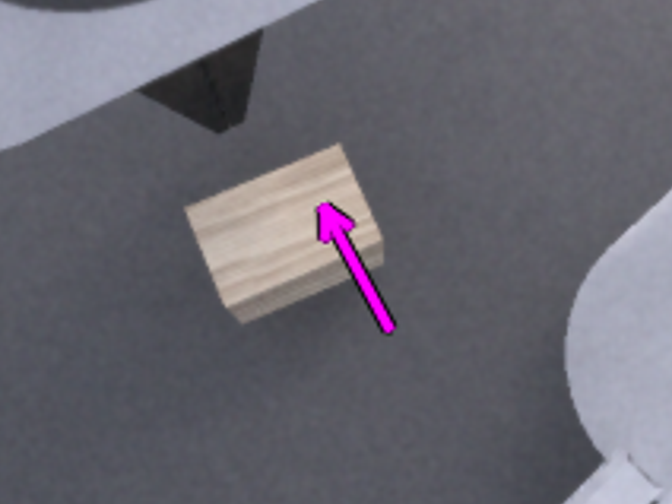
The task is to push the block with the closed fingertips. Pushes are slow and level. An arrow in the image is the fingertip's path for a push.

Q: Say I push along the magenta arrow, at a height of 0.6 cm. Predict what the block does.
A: It slides, and turns counterclockwise by about 35° (seen from above).
